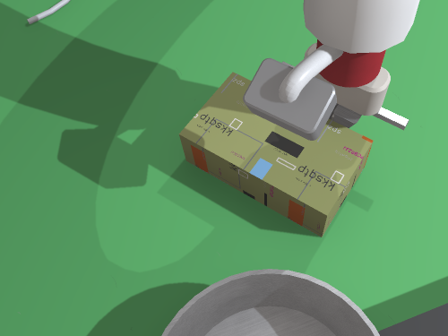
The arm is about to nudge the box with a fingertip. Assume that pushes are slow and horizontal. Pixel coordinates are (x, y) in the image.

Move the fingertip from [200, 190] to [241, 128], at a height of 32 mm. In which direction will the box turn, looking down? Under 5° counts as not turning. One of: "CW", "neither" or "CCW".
CW

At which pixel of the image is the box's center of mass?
[275, 151]

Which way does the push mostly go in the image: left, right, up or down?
up
